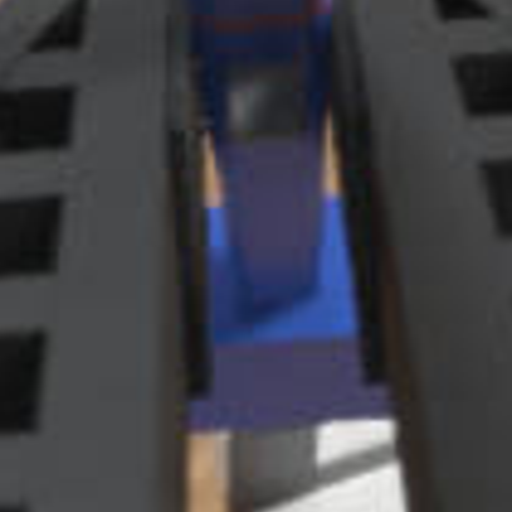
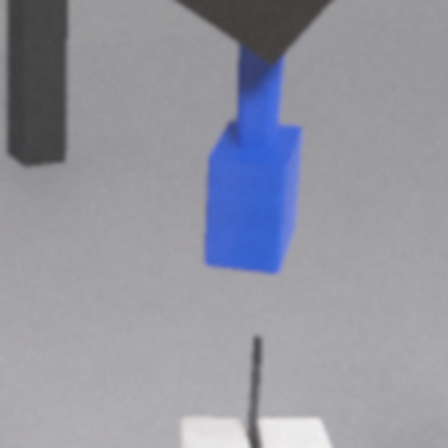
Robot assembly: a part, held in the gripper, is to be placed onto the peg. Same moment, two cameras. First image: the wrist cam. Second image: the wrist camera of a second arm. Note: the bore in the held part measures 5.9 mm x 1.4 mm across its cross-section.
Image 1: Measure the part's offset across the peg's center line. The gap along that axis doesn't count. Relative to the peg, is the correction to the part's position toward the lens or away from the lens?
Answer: Away from the lens

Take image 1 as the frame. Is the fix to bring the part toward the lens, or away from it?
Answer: Away from the lens, 1 mm.

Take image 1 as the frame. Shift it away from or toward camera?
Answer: Away

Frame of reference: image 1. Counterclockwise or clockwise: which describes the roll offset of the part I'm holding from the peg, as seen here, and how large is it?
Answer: Clockwise, 9°.

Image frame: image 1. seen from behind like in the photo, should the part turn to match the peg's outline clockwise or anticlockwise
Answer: anticlockwise

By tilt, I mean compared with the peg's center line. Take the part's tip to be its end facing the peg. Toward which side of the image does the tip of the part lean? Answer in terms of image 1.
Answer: Right
